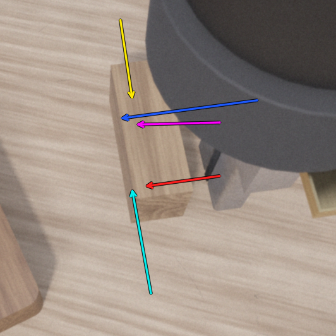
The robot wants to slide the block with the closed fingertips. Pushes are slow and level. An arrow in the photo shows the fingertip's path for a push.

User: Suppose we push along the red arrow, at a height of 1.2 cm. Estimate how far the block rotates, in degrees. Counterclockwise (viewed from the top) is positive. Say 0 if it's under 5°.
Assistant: -30
